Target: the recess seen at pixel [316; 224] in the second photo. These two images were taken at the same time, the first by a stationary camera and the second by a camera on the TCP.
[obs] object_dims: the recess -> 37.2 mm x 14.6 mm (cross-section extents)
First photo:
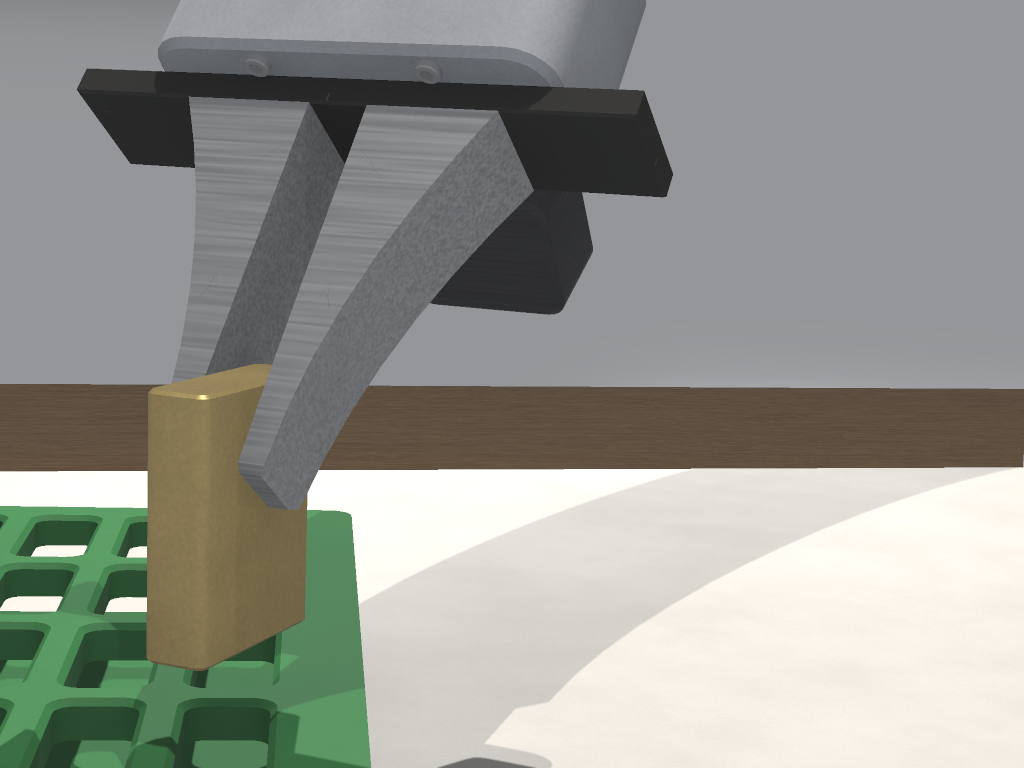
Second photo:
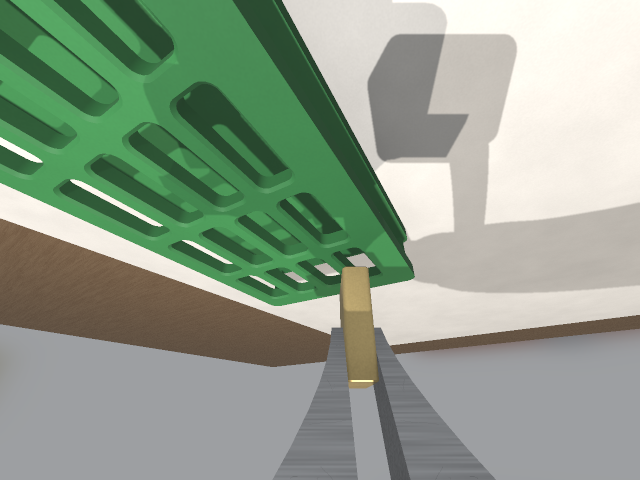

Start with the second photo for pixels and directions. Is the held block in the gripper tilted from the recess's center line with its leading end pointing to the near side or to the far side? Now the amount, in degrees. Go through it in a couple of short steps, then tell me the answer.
If it were straight, the held block would be seen about 67° from end-on
It's seen about 67° from end-on
Its tail end leans 67 - 67 = 0°
Final answer: 0°
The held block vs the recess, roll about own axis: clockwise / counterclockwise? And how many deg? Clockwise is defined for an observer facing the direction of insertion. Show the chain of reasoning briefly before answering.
Across its leading end, its midline runs from [341, 281] to [363, 281]
Matched to the recess, that would run from [343, 283] to [362, 279]
So it's rolled about 29° clockwise
Final answer: Clockwise, 29°
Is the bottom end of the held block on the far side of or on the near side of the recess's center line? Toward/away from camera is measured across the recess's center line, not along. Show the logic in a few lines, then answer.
The second photo: leading end at [352, 281], recess at [316, 224]
The first photo: leading end at [228, 640], recess at [234, 654]
Let g be the gap along the axis, d the offset away from the second photo's camera, and s the offset to the right in the second photo
s ≈ 15.7 mm
In the second photo it looks 27.6 mm out along the axis: 0.81 g + 0.58 d - 0.05 s = 27.6
In the first photo it looks 2.3 mm out along the axis: 0.95 g - 0.26 d - 0.15 s = 2.3
Solving: g = 13.2 mm, d = 30.5 mm
Final answer: Far side
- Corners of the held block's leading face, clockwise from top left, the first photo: [146, 661], [253, 611], [304, 620], [201, 672]
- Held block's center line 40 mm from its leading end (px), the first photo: [232, 405]
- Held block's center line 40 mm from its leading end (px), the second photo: [357, 373]
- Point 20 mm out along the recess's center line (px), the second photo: [315, 266]
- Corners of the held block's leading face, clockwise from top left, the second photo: [343, 266], [367, 266], [359, 293], [340, 293]
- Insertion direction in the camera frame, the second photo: [0.00, -0.83, 0.55]
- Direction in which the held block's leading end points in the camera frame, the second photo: [0.00, -0.83, 0.55]
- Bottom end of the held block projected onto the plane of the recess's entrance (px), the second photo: [351, 257]
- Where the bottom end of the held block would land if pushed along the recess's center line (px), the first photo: [227, 715]
